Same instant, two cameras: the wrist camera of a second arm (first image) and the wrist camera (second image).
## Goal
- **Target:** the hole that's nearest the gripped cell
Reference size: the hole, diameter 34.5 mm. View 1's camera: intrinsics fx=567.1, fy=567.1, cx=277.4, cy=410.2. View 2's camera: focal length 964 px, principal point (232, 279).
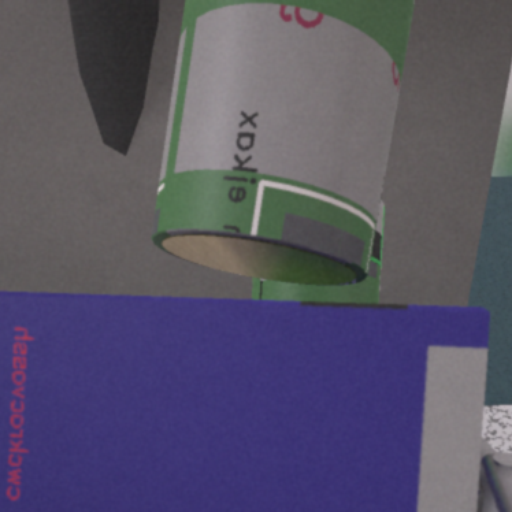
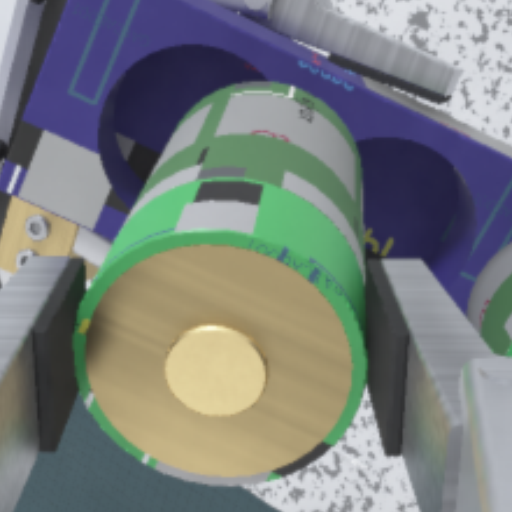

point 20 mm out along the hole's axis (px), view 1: (264, 183)
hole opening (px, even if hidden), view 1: (255, 336)
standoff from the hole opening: 12.5 mm
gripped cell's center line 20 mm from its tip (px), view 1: (280, 130)
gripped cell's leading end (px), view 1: (259, 263)
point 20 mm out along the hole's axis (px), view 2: (183, 171)
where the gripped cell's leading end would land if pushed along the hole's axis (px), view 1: (255, 345)
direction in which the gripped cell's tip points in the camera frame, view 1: [-0.16, 0.98, 0.07]
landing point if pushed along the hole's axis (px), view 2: (263, 160)

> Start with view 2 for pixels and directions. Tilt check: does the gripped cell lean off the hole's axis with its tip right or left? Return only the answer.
right

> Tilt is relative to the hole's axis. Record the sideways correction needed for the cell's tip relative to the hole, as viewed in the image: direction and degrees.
Left, 4.0°

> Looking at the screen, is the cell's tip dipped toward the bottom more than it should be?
No

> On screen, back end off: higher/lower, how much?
Lower, 5.0°
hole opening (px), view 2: (193, 142)
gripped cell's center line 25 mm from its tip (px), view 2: (248, 238)

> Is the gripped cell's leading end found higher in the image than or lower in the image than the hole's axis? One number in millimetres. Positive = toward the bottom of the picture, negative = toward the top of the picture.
3.0

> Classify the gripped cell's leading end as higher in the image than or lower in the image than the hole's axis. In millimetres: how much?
3.0 mm lower
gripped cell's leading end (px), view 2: (262, 178)
